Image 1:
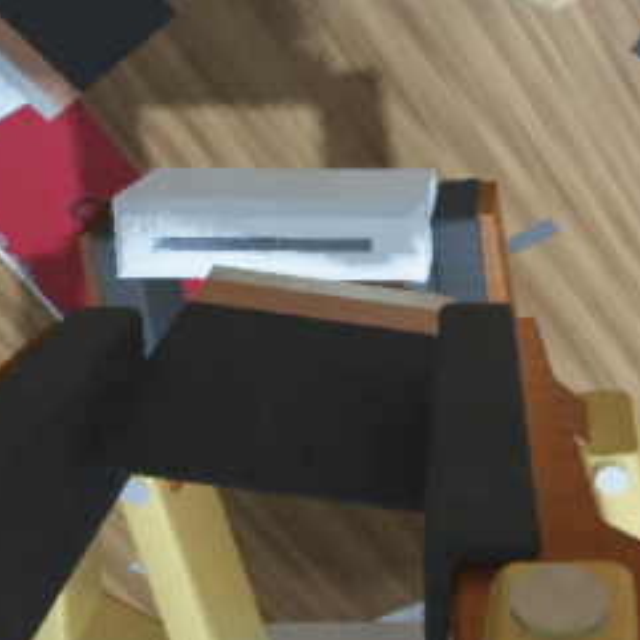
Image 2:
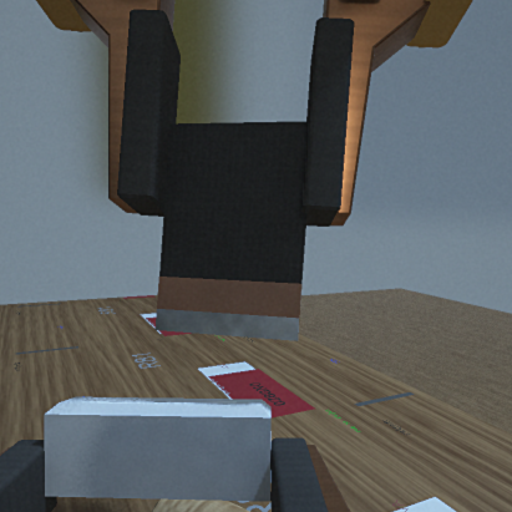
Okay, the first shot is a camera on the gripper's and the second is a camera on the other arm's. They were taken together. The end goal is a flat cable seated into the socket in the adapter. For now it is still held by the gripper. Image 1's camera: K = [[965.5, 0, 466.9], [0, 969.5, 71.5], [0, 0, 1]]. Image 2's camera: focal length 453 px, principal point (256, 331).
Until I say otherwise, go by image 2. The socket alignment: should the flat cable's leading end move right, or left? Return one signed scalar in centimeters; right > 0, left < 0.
-1.15
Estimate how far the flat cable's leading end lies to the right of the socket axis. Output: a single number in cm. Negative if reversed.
1.15
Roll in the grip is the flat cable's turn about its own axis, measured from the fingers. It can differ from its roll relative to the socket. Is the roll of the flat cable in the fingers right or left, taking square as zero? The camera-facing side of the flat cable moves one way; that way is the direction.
Left
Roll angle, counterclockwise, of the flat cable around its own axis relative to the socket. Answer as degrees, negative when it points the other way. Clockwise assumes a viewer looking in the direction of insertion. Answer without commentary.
-9
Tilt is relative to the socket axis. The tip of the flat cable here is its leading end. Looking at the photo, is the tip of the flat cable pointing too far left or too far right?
It's pointing too far left.
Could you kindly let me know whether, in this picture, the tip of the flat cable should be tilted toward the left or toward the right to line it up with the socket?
The tip should be tilted toward the right.
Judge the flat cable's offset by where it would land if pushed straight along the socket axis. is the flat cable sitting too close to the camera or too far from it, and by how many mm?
too close to the camera, 2.2 mm
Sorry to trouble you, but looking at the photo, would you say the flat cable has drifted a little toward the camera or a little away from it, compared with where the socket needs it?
toward
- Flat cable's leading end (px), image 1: (334, 284)
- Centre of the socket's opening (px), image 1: (259, 245)
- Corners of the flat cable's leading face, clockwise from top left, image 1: (217, 264), (452, 297), (451, 303), (216, 271)
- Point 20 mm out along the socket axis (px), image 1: (205, 311)
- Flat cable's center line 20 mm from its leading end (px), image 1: (304, 368)
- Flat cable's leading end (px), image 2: (224, 335)
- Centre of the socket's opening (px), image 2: (160, 401)
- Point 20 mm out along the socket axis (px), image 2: (160, 291)
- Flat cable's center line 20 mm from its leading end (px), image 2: (232, 225)
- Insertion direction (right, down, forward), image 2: [-0.01, 1.00, 0.01]
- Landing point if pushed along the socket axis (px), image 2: (224, 402)
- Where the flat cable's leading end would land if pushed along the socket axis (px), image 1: (354, 246)
